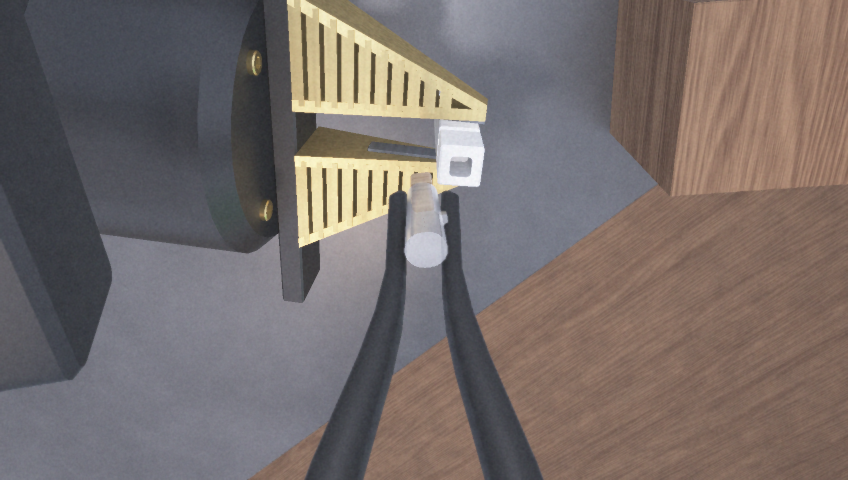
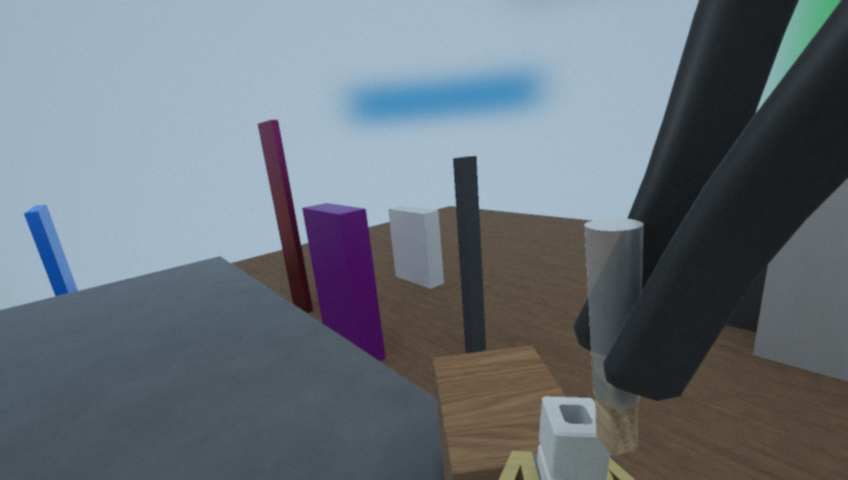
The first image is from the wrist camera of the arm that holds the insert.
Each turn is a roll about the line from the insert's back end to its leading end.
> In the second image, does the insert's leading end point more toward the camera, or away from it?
Away
